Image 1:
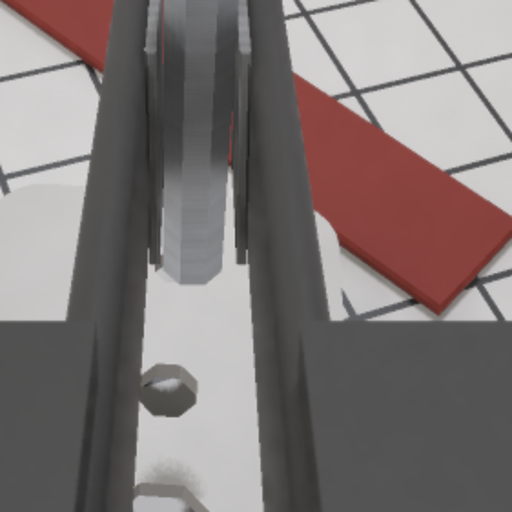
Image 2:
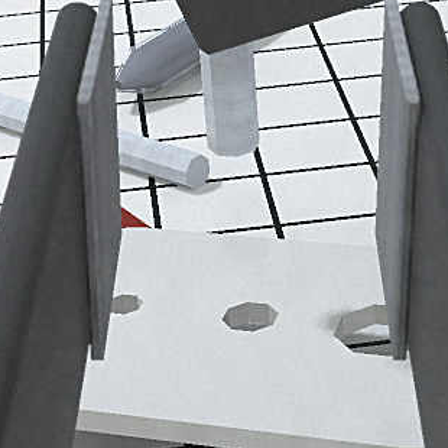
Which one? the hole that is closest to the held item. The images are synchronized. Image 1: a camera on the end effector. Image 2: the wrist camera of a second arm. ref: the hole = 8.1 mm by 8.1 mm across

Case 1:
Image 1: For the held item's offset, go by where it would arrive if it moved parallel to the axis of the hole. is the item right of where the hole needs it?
yes
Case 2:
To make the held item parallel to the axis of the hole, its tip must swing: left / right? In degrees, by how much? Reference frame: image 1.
Left, 3 deg
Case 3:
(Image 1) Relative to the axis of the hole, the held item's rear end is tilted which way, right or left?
Left
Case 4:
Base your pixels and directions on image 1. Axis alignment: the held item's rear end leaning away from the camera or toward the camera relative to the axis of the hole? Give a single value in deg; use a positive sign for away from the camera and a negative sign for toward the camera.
-1
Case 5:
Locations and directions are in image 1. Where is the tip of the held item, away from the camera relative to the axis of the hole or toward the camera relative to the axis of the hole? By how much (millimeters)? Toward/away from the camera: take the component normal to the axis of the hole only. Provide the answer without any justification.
Away, 0.9 mm
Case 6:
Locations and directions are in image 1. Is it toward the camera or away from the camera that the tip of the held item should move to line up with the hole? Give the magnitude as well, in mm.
Toward, 0.9 mm
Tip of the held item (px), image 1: (192, 260)
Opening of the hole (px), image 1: (167, 390)
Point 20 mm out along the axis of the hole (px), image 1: (177, 304)
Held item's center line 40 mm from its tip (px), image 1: (200, 19)
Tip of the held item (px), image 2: (233, 144)
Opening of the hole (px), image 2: (250, 316)
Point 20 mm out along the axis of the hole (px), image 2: (240, 198)
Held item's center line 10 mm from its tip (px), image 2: (228, 82)
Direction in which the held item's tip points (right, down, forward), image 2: [0.06, 0.88, 0.48]
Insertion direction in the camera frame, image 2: [0.07, 0.90, 0.42]
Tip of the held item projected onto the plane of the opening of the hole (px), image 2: (247, 311)
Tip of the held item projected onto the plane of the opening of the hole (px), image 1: (176, 385)
